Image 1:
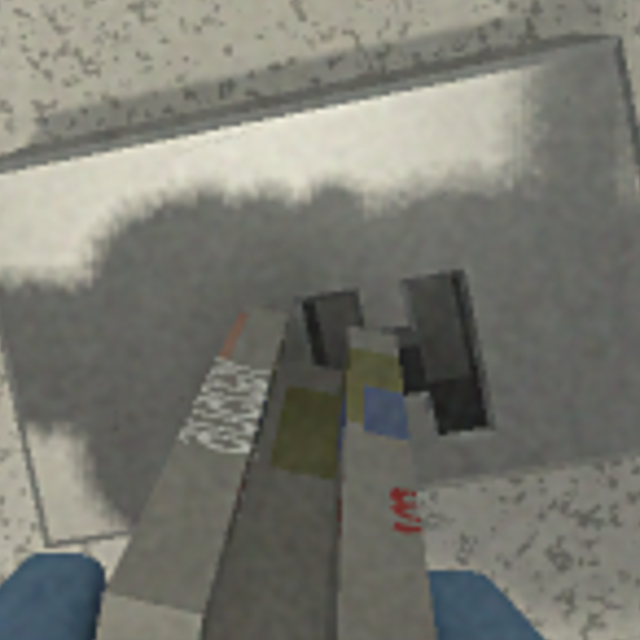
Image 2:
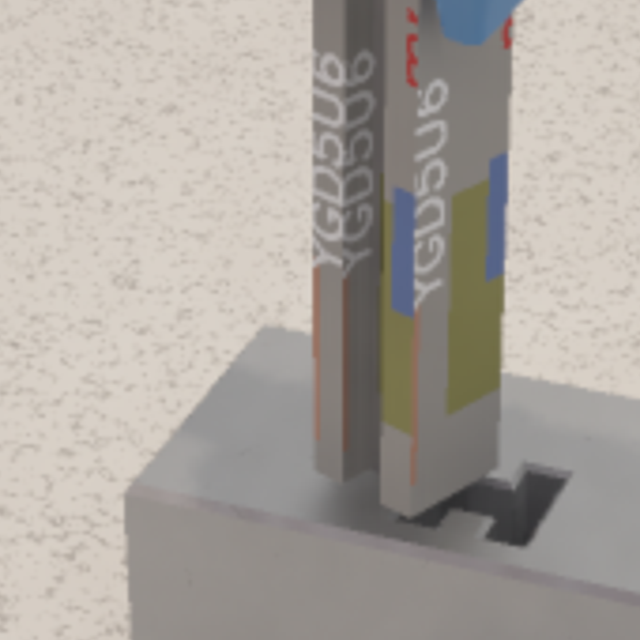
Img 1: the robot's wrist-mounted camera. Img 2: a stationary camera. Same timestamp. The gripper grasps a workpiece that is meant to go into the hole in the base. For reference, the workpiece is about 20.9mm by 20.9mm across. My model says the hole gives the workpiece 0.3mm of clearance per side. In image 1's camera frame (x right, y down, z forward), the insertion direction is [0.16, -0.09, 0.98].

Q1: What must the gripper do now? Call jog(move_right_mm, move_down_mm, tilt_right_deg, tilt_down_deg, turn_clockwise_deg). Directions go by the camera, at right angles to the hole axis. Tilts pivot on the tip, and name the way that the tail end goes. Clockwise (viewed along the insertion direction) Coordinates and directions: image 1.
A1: jog(12.1, -3.6, 0, 2, -22)
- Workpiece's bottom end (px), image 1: [304, 393]
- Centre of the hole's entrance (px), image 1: [395, 367]
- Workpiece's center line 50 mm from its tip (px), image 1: [286, 502]
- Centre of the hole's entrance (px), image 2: [481, 495]
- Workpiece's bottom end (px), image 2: [406, 468]
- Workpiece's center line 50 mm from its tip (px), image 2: [410, 187]
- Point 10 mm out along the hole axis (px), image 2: [482, 442]
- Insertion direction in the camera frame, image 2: [-0.01, 0.83, 0.55]
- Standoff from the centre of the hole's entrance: 2.5 mm
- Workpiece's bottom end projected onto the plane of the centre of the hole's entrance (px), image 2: [405, 482]
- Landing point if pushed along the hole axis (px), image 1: [305, 388]
